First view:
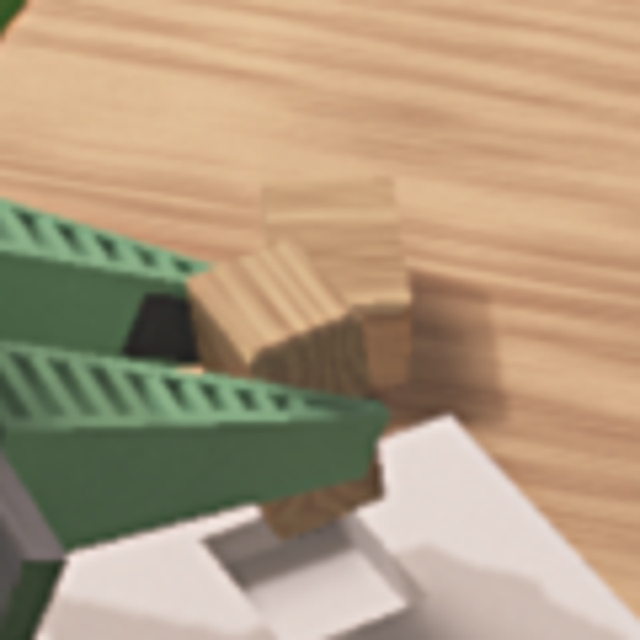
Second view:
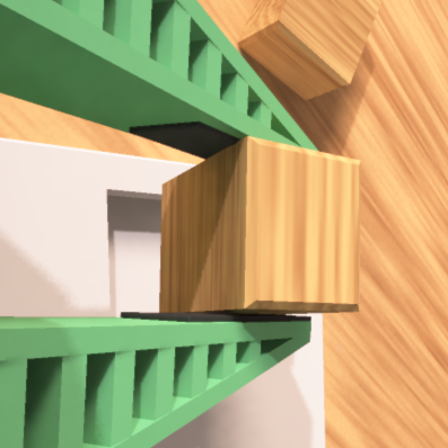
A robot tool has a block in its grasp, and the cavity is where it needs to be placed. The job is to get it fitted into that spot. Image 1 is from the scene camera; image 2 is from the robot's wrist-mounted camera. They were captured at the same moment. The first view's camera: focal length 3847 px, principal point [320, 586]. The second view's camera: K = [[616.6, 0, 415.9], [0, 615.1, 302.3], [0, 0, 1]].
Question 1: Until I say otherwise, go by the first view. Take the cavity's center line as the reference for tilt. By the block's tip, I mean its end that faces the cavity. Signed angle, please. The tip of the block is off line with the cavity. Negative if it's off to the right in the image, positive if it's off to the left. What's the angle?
-7°

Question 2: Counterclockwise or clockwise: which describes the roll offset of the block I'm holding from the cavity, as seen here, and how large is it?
Clockwise, 4°.

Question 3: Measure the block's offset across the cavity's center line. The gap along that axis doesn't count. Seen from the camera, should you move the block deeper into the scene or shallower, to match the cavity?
Shallower

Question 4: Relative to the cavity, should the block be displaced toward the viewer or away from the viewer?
Toward the viewer

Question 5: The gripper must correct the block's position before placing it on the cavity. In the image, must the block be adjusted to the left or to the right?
To the right
